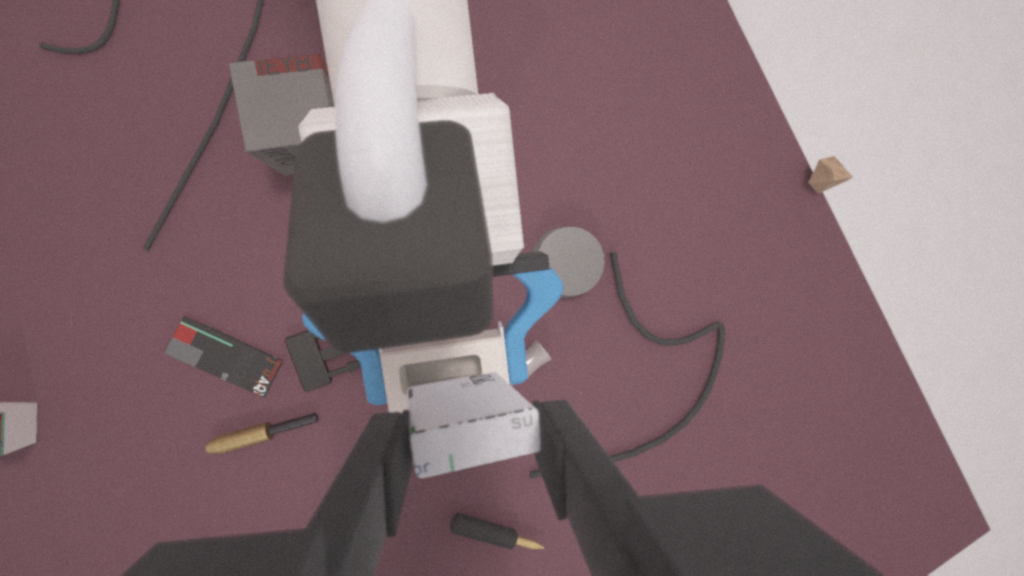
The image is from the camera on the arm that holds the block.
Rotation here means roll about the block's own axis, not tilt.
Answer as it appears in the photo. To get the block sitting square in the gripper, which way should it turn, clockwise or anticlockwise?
Clockwise

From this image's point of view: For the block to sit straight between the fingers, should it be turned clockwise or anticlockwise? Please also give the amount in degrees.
5° clockwise

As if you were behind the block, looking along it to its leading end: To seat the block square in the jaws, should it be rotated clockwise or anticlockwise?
Clockwise
